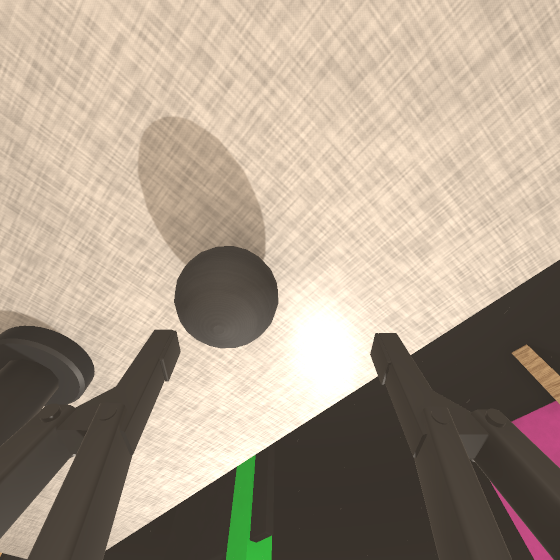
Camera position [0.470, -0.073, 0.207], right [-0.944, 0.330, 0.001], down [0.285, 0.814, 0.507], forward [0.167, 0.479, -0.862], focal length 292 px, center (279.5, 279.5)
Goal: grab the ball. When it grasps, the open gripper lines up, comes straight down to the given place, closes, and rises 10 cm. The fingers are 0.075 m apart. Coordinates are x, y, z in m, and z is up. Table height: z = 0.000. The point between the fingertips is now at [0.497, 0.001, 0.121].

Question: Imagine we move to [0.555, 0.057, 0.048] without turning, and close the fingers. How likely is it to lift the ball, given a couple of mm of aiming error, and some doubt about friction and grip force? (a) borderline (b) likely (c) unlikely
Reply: c
